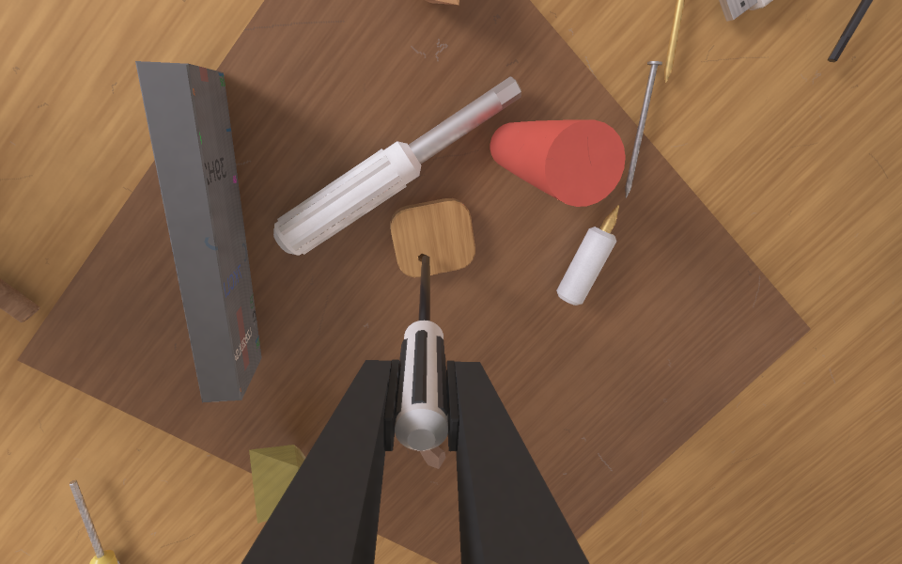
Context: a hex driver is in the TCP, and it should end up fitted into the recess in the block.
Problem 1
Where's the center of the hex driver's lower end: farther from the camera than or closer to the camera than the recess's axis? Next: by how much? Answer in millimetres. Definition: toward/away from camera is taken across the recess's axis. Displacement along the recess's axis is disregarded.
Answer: 1 mm closer
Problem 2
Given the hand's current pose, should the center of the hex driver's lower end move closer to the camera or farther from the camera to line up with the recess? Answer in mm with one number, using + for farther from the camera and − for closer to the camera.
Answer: 1
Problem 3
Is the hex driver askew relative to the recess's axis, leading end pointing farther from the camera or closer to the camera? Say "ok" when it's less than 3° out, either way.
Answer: ok
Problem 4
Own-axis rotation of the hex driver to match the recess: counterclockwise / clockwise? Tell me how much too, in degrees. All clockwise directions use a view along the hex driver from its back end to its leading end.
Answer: Hard to tell from this view: somewhere between 1° counterclockwise and 30° counterclockwise. I'd look again from closer, or from another side.
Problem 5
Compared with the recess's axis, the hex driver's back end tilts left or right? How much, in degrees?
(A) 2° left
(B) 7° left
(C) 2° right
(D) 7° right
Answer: B
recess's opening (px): (422, 258)
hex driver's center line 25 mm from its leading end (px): (425, 280)
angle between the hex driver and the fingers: 0°
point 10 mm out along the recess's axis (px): (424, 264)
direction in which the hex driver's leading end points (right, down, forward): [-0.04, -0.41, 0.91]
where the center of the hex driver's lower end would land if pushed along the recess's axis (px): (424, 255)
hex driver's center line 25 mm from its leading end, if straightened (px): (432, 277)
